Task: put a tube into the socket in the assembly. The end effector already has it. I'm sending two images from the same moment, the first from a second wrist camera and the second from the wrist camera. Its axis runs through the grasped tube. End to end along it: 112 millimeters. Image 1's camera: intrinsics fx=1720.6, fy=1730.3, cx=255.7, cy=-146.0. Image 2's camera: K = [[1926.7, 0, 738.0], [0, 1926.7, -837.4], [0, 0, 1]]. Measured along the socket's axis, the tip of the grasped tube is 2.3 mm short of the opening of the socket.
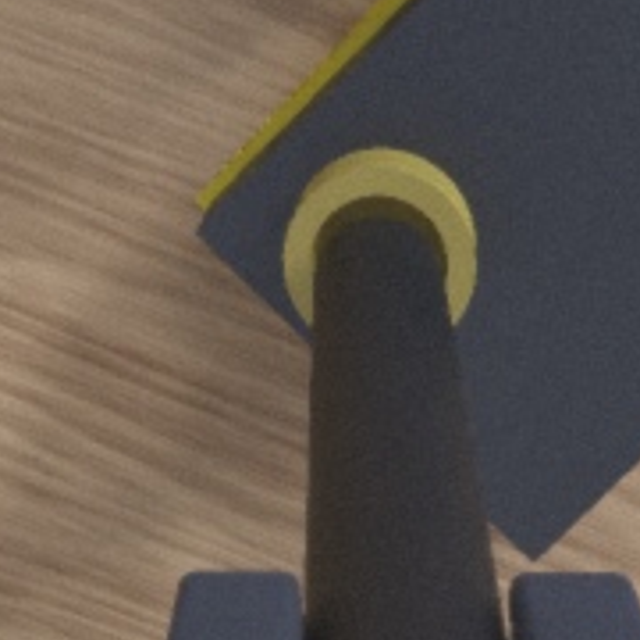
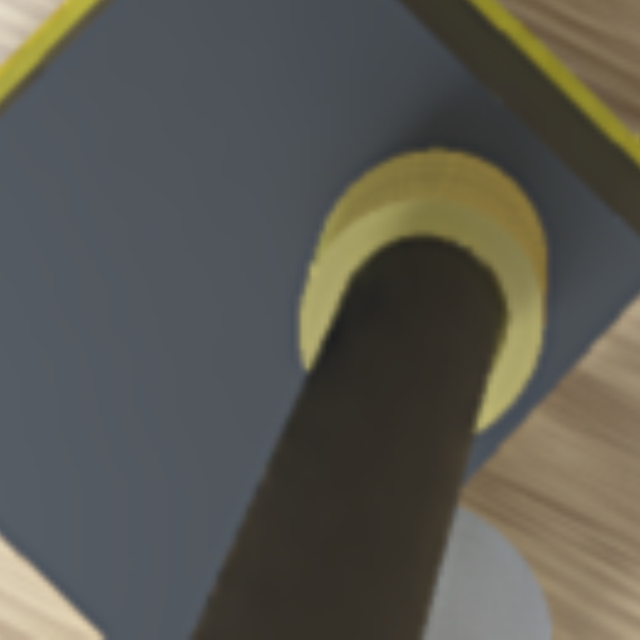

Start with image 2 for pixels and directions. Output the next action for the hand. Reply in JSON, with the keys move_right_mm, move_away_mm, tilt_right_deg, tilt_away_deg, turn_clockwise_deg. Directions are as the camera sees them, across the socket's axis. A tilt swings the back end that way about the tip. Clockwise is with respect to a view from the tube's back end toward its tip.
{"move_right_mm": 0.2, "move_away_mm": 1.4, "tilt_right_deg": 4, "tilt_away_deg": 3, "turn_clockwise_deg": 0}
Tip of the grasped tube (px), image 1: (378, 279)
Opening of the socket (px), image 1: (379, 263)
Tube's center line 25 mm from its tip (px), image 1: (384, 359)
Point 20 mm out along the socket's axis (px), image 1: (372, 312)
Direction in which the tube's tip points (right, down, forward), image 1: [0.04, -0.12, 0.99]
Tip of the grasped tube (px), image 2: (419, 320)
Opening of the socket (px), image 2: (421, 323)
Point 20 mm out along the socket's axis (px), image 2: (400, 439)
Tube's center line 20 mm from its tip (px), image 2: (384, 423)
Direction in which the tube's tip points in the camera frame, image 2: [0.00, 0.12, 0.99]
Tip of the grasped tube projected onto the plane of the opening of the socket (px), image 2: (422, 309)
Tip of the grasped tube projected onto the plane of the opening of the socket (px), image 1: (379, 274)

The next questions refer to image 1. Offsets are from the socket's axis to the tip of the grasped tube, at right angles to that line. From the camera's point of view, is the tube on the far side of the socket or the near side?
The far side
